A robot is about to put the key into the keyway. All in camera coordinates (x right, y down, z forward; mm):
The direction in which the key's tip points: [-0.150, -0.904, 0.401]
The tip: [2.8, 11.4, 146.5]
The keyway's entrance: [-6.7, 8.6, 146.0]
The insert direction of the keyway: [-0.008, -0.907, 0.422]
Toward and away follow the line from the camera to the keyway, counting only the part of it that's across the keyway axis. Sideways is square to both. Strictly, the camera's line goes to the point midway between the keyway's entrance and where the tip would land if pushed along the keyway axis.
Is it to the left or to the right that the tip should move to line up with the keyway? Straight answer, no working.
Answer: left
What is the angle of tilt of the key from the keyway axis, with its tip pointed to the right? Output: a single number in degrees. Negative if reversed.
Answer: -8
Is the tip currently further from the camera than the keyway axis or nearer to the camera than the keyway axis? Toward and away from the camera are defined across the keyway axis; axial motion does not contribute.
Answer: further
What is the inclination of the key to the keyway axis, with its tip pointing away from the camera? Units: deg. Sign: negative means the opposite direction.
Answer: -1
